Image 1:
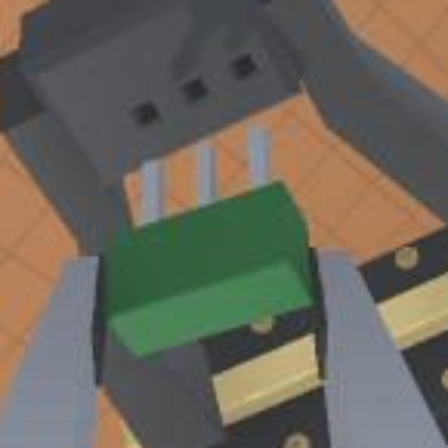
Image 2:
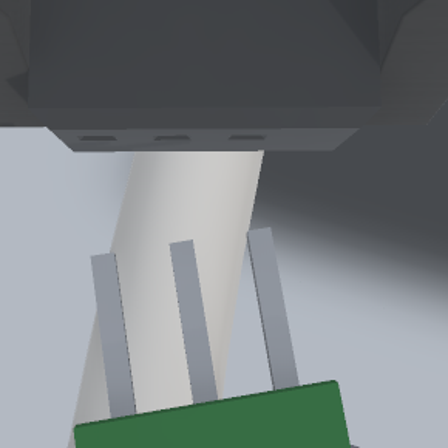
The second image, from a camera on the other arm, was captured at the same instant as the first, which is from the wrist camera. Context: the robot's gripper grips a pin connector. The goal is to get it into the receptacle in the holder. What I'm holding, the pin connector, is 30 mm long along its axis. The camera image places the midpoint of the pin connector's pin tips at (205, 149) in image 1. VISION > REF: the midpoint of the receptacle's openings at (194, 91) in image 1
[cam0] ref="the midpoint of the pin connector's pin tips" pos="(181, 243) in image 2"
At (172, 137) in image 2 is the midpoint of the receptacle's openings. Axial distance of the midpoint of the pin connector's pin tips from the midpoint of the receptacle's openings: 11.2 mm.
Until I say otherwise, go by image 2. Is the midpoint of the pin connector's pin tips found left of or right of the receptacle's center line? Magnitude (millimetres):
Right, 1 mm
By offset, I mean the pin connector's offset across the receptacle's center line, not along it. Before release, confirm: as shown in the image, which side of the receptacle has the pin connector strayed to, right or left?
Right
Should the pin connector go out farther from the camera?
Yes
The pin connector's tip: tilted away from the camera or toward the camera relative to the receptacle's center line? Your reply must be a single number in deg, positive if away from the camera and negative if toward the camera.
7
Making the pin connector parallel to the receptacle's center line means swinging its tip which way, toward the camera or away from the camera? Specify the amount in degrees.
Toward, 7°
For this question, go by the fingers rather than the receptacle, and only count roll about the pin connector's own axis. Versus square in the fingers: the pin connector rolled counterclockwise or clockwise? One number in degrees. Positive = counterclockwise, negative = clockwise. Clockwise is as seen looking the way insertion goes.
23
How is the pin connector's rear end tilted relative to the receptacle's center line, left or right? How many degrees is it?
Right, 9°
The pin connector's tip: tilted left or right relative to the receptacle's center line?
Left
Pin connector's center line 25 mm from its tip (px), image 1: (208, 282)
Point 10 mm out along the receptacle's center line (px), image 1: (201, 126)
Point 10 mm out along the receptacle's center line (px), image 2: (172, 232)
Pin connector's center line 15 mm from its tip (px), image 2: (204, 395)
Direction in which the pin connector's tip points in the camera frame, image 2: [-0.16, -0.94, 0.31]
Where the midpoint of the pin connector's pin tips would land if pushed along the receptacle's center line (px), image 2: (181, 134)
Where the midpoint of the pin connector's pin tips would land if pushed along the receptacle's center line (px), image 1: (197, 109)
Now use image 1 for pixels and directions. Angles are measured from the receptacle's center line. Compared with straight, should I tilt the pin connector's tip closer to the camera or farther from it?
Farther from the camera.
